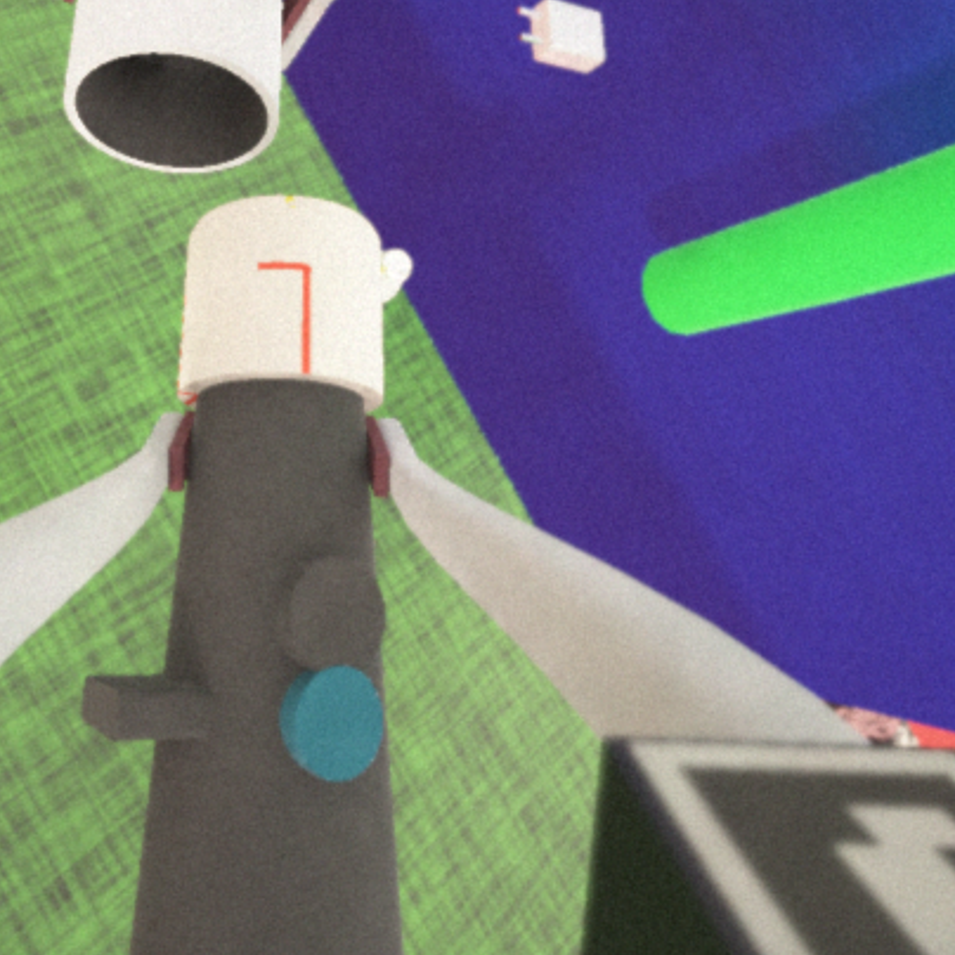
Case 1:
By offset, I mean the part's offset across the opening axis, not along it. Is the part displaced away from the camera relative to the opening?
No

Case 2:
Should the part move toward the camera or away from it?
away

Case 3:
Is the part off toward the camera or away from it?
toward

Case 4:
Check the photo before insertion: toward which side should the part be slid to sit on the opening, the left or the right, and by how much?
The left, 18.2 mm
